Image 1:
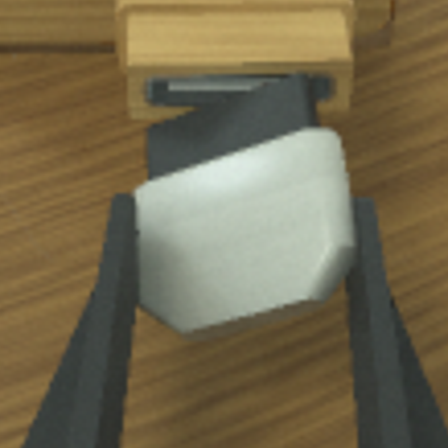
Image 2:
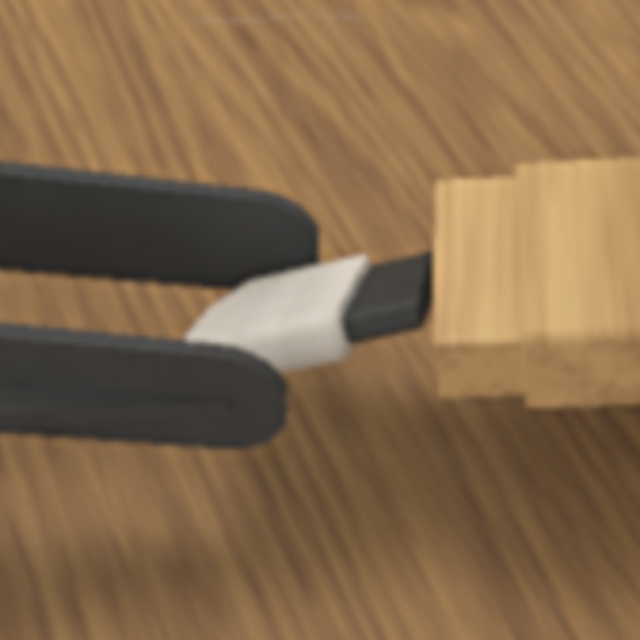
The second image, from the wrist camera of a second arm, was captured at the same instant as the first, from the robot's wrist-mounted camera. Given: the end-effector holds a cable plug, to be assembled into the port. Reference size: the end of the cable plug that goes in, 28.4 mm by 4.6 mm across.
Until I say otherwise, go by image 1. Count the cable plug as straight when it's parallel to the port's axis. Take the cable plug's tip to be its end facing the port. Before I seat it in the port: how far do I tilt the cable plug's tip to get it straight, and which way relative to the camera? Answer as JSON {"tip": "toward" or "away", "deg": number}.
{"tip": "away", "deg": 12}
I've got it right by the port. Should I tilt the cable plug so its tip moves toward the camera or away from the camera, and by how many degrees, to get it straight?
Tip away from the camera, 12°
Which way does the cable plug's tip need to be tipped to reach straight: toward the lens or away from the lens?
Away from the lens, by 12°.
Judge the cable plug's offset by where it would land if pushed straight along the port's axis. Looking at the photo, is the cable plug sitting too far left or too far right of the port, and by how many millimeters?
Too far left, 2.2 mm
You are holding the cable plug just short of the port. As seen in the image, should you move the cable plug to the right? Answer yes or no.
Yes
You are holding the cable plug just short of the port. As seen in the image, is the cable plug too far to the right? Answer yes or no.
No
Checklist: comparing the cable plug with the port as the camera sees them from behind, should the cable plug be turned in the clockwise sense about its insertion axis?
Yes
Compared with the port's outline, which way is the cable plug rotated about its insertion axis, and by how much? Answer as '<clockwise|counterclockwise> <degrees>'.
counterclockwise 28
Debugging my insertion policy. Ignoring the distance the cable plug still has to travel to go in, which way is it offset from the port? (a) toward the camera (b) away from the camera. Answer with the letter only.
b
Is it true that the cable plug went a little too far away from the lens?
Yes
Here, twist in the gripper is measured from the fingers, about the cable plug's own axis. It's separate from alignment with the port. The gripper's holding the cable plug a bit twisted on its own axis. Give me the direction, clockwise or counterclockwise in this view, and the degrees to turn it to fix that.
Clockwise, 26°
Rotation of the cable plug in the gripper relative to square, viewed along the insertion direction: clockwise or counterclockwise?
Counterclockwise
